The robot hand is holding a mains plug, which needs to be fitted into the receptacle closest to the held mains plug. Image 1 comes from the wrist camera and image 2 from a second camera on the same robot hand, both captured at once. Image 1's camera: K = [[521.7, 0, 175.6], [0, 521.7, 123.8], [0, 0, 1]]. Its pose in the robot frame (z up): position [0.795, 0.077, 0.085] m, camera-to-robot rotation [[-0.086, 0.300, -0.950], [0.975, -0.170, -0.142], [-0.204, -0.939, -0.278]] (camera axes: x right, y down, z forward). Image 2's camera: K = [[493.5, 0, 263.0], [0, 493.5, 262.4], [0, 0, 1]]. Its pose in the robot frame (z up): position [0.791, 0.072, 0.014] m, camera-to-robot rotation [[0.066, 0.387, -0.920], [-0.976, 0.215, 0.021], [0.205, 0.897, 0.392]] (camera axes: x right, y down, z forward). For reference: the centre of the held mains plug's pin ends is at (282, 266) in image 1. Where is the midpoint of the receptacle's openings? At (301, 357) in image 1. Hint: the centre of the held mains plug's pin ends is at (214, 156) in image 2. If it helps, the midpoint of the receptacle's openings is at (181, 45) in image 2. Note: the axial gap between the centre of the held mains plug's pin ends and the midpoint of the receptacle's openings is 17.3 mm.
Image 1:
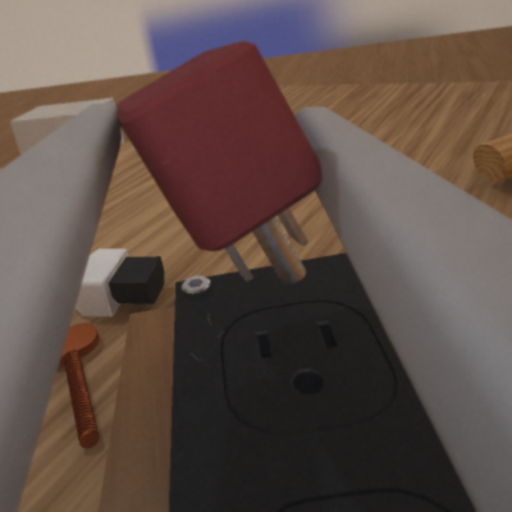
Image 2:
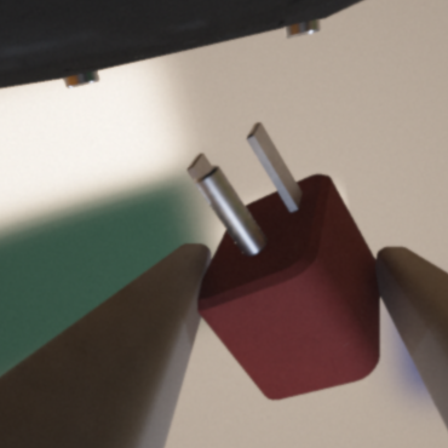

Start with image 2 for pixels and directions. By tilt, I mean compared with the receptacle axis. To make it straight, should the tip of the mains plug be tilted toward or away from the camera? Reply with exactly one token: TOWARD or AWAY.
AWAY
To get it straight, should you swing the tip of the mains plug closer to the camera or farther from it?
farther
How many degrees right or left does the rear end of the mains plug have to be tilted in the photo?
19° left.
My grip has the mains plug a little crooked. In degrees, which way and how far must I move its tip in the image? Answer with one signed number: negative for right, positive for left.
-19°
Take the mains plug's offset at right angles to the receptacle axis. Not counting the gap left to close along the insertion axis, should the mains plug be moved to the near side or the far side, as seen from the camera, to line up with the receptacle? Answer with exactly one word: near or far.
near
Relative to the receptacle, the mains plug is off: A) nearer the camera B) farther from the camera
B
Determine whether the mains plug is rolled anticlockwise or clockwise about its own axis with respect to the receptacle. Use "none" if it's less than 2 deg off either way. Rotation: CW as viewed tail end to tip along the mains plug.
anticlockwise
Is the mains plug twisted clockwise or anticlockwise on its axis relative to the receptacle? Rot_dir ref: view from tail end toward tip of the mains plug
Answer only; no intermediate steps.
anticlockwise
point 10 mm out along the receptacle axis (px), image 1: (293, 313)
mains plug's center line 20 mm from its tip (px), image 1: (230, 178)
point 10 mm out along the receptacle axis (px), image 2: (199, 115)
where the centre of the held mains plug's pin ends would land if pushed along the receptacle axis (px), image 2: (187, 45)
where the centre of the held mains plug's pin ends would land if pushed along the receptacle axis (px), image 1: (295, 342)
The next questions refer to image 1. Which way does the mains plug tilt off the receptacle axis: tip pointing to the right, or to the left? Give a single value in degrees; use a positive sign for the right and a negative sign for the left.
19
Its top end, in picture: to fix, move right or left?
right
